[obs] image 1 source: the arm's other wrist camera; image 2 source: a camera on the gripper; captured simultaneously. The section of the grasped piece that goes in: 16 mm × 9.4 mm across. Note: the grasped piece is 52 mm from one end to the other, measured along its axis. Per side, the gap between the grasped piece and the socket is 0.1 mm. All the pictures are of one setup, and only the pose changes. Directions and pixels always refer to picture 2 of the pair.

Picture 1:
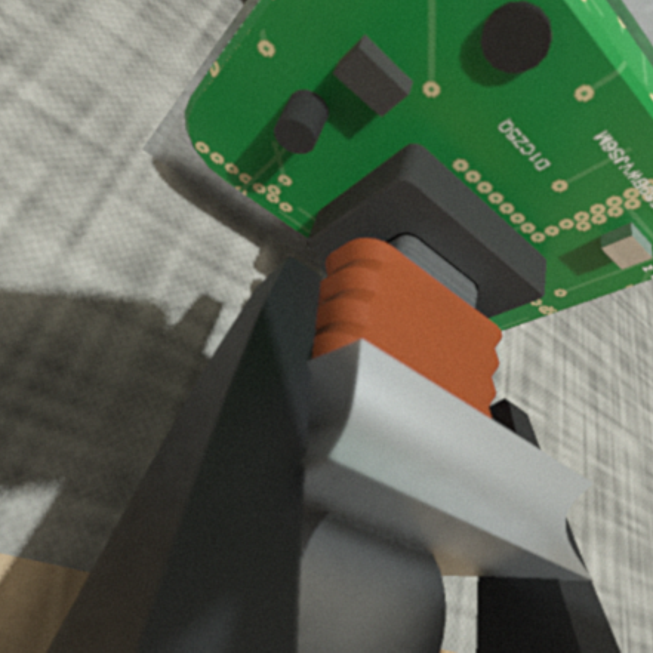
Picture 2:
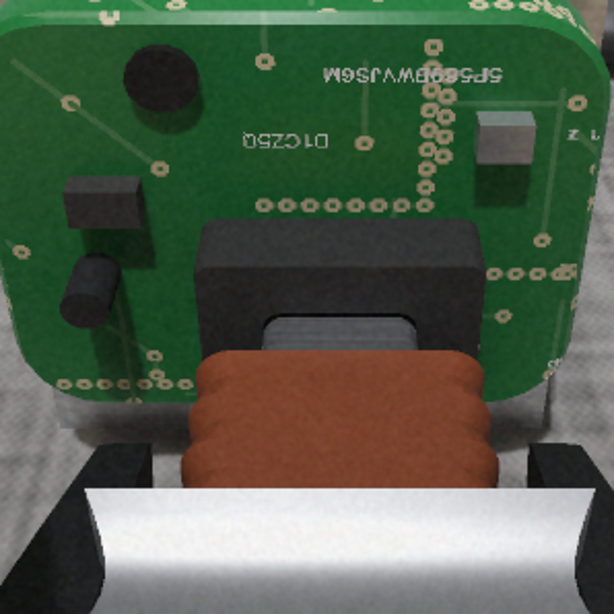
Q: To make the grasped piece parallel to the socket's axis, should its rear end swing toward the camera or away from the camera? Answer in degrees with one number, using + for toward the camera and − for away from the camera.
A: 0
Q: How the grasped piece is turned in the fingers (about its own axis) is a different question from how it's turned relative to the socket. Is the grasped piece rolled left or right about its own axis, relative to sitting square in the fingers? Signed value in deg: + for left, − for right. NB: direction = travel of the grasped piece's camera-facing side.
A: 0
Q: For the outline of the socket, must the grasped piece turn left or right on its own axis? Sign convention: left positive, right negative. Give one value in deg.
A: 0
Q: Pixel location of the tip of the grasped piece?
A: [339, 347]
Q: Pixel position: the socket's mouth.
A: [339, 346]

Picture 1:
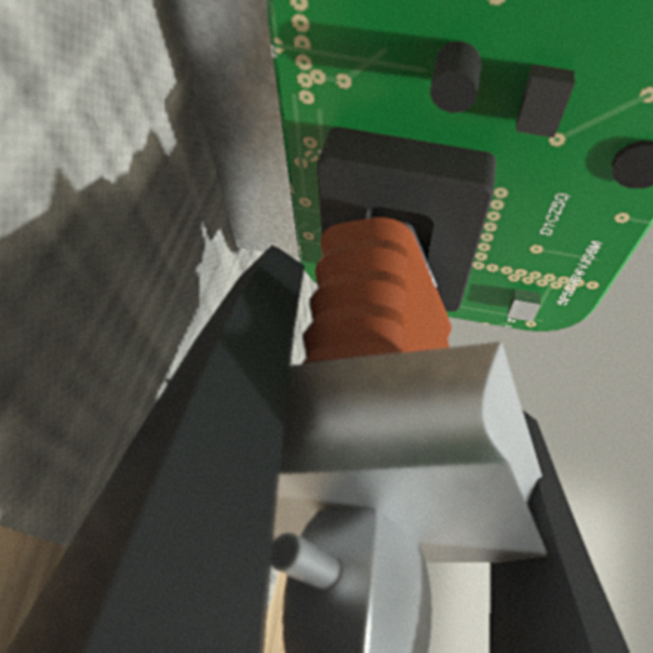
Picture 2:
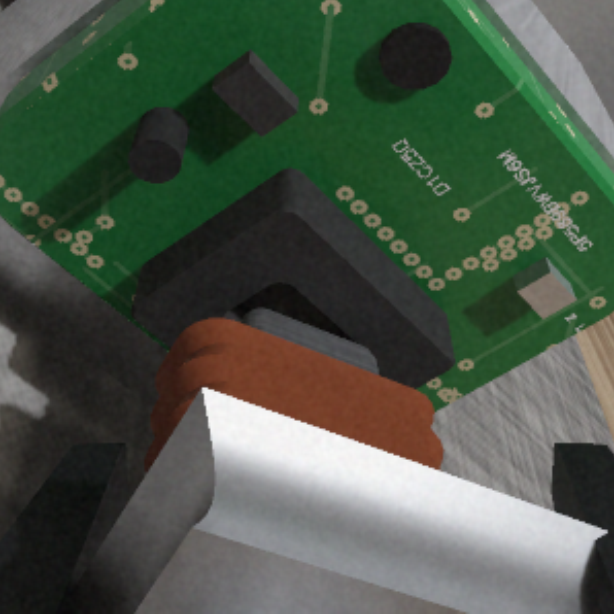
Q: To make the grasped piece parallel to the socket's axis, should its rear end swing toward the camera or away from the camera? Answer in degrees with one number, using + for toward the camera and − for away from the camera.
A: -5
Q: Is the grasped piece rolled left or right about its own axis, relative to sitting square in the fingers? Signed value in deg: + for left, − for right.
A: -30
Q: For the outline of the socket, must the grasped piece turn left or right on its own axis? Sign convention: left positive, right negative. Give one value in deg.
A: -22
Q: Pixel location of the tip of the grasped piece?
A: [296, 358]
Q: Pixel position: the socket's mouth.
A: [296, 340]
